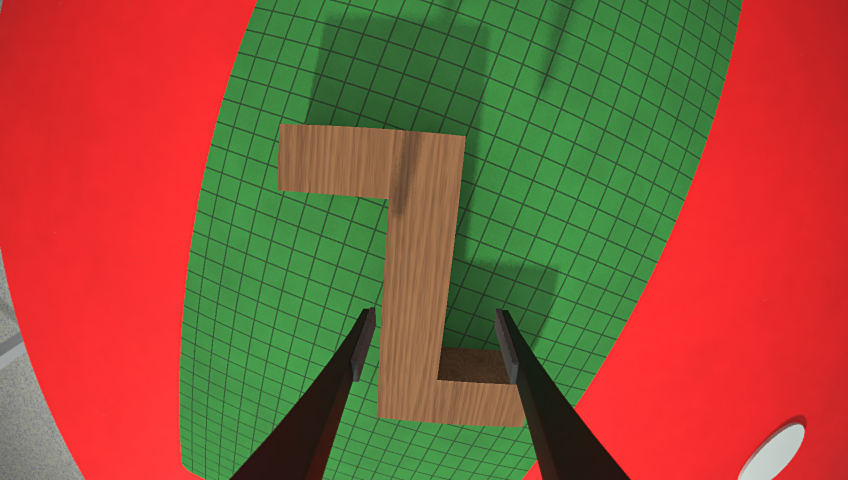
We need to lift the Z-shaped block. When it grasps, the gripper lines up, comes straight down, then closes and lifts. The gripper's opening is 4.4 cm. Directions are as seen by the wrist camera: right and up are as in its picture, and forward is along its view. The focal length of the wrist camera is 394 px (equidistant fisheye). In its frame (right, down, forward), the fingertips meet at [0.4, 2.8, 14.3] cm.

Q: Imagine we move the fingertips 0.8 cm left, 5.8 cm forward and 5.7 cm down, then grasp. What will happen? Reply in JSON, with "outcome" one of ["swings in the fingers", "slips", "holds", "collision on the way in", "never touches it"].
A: {"outcome": "collision on the way in"}

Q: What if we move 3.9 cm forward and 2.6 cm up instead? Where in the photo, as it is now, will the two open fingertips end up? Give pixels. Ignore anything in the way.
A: [385, 245] and [480, 245]

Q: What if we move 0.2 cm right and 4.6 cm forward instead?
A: [390, 298] and [481, 299]

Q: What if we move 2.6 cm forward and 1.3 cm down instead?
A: [383, 334] and [483, 335]

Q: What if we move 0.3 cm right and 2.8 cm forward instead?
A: [391, 304] and [491, 304]

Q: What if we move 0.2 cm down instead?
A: [376, 320] and [494, 321]

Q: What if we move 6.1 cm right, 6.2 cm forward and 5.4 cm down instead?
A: [501, 387] and [575, 383]
